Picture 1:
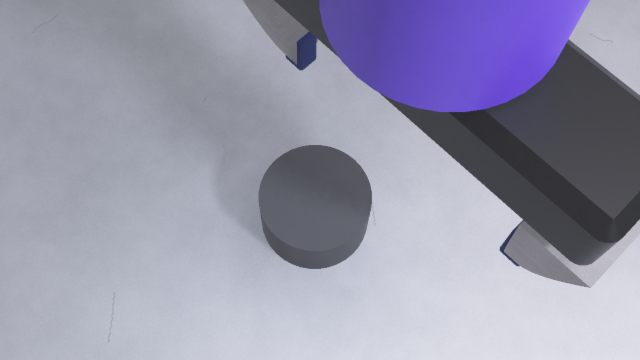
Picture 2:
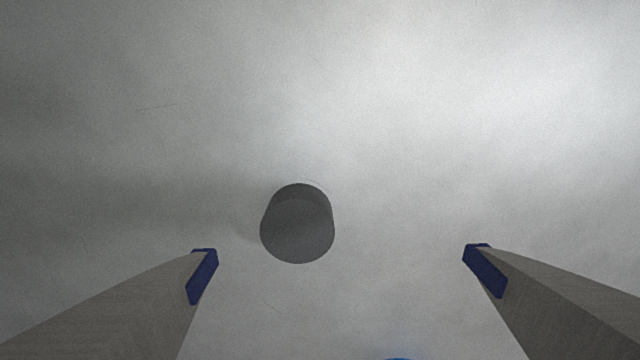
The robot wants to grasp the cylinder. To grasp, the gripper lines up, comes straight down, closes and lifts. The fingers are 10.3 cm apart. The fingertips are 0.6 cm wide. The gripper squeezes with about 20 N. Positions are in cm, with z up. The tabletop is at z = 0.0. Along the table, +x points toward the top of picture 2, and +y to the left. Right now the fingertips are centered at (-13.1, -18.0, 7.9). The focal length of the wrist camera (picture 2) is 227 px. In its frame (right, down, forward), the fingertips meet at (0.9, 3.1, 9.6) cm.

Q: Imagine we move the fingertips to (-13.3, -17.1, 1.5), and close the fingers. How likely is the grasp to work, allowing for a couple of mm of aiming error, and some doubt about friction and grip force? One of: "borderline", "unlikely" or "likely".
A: unlikely

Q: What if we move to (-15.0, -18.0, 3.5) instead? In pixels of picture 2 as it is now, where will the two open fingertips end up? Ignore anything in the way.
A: (250, 234) and (414, 231)

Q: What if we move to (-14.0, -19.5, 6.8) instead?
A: (260, 254) and (473, 250)
